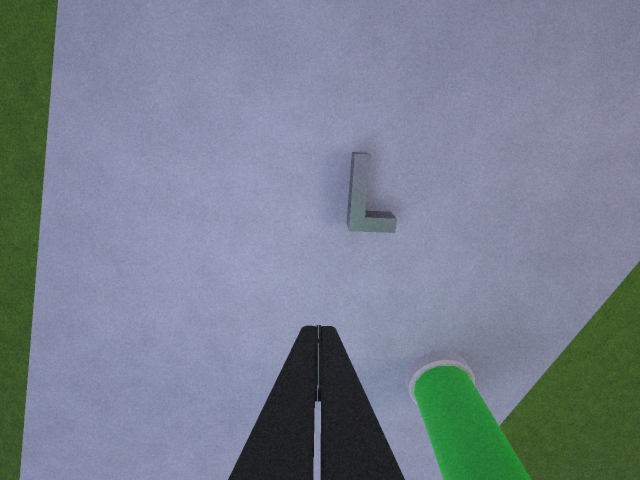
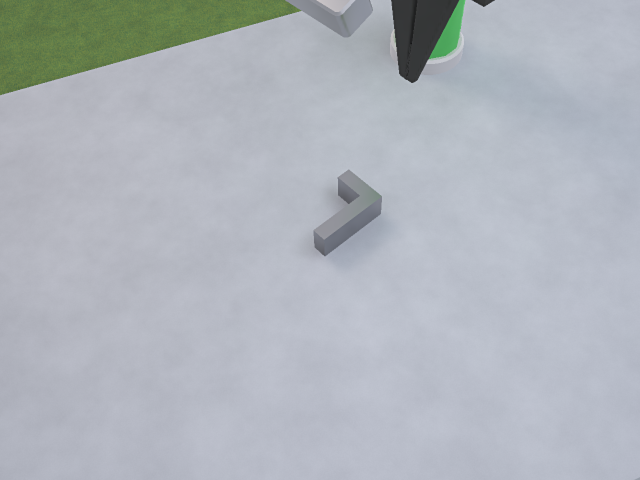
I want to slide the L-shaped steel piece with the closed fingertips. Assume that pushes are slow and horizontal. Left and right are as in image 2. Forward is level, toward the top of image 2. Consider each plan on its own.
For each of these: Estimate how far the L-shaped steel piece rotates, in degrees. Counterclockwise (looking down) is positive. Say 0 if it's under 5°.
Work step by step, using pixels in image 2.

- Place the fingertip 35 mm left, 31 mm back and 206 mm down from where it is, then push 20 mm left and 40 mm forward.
Center of mass: (350, 212)
Path: (359, 259) to (338, 227)
Looking along the push, its line passes 17 mm left of the center of mass.
Pushing on the left turns it clockwise.
Answer: -28

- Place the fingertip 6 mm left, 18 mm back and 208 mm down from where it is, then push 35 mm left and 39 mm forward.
Center of mass: (350, 212)
Path: (388, 249) to (353, 219)
The line of the push goes through the center of mass.
That leaves almost no lever to turn it.
Answer: 0

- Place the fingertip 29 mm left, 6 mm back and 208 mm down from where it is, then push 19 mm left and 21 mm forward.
Center of mass: (350, 212)
Path: (365, 240) to (346, 223)
Looking along the push, its line passes 9 mm left of the center of mass.
Pushing on the left turns it clockwise.
Answer: -18

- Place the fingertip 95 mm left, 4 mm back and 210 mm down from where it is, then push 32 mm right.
Center of mass: (350, 212)
Path: (299, 240) to (331, 240)
Looking along the push, its line passes 28 mm right of the center of mass.
Pushing on the right turns it counterclockwise.
Answer: 22

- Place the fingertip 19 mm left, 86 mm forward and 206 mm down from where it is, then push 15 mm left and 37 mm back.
Center of mass: (350, 212)
Path: (371, 169) to (358, 196)
Looking along the push, its line passes 1 mm right of the center of mass.
That leaves almost no lever to turn it.
Answer: 0
